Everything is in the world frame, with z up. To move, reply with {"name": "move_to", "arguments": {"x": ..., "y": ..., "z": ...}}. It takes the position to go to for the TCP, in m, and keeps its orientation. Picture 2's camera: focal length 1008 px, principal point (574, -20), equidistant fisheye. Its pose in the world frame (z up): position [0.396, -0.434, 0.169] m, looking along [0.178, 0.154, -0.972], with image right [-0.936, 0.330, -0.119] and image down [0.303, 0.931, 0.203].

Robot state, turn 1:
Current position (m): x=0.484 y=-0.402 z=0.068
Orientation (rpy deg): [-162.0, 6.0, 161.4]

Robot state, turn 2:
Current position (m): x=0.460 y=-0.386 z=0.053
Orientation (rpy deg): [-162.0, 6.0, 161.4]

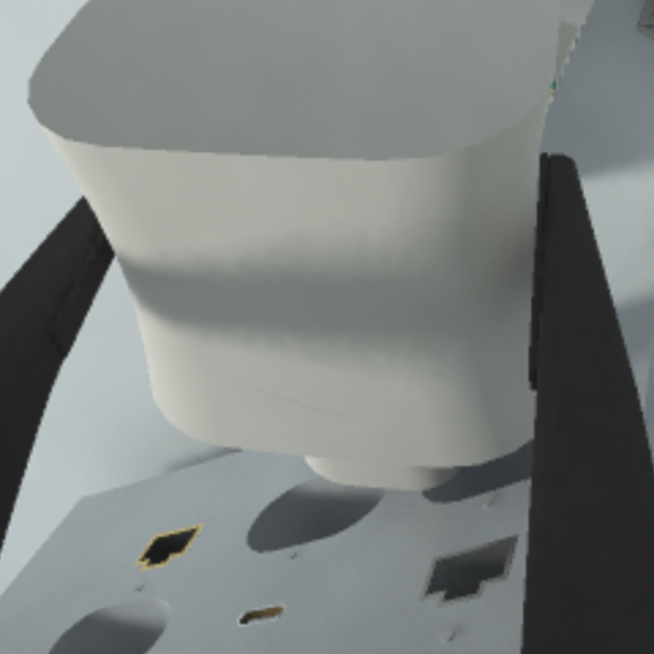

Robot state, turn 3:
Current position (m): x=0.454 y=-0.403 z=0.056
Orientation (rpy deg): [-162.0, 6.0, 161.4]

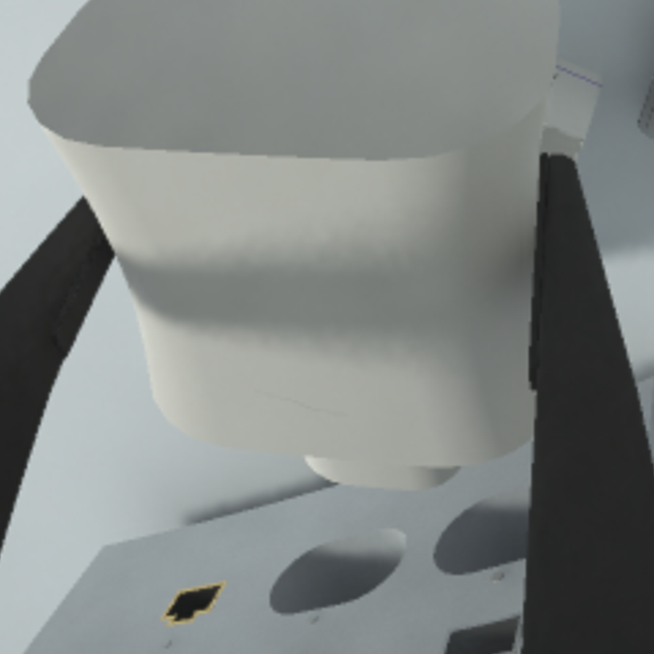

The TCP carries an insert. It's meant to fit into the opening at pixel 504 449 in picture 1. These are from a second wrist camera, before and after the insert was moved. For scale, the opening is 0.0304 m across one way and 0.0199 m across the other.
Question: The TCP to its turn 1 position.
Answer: {"name": "move_to", "arguments": {"x": 0.484, "y": -0.402, "z": 0.068}}
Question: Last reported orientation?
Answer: [-162.0, 6.0, 161.4]
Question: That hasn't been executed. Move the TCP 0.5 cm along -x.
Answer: {"name": "move_to", "arguments": {"x": 0.449, "y": -0.403, "z": 0.056}}
